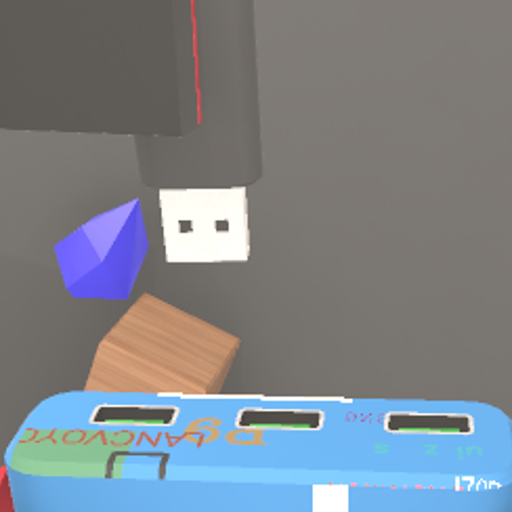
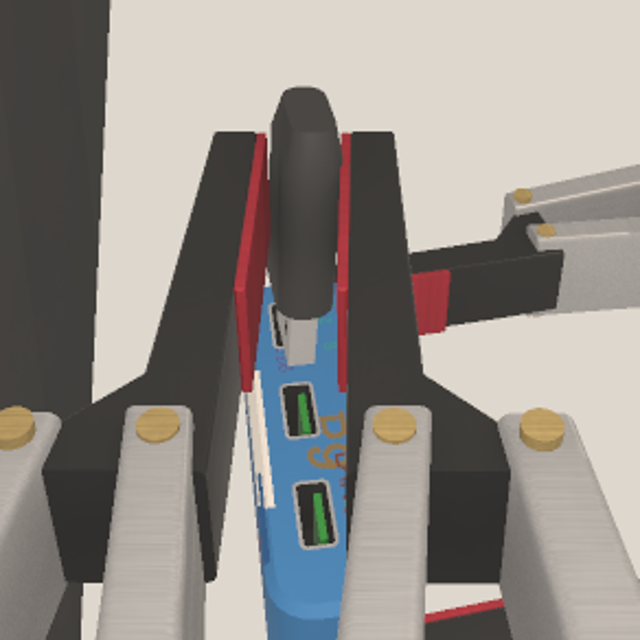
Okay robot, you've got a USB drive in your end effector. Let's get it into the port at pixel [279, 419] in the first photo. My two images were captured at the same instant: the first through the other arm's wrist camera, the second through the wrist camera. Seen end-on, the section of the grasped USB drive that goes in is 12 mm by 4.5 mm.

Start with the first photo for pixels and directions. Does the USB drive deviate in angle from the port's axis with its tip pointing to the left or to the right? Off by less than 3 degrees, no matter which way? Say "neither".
neither

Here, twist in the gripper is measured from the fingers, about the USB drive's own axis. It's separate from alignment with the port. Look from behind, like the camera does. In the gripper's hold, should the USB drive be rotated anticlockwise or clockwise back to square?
It should be rotated clockwise by 12 degrees.

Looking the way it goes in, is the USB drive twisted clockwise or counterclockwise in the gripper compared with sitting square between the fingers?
It's twisted counterclockwise in the gripper.

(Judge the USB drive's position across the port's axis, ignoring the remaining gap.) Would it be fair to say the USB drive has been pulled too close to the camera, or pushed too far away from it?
pushed

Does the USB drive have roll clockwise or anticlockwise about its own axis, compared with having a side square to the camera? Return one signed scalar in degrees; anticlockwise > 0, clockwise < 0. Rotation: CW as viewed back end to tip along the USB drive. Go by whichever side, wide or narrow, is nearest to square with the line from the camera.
-8
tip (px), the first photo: (208, 256)
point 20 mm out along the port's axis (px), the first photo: (276, 303)
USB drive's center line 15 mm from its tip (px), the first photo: (199, 158)
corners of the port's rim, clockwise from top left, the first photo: (243, 410), (320, 412), (318, 428), (238, 426)
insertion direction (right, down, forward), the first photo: [0.02, 0.86, 0.51]
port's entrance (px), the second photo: (299, 409)
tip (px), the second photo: (295, 340)
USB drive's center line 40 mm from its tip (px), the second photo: (306, 139)
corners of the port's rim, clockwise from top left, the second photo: (282, 386), (309, 384), (317, 434), (289, 437)
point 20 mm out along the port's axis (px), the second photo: (298, 329)
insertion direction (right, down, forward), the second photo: [-0.01, 0.86, 0.52]
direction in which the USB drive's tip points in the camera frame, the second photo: [-0.07, 0.85, 0.52]
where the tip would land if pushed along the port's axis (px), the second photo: (297, 452)
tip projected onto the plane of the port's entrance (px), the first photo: (219, 412)
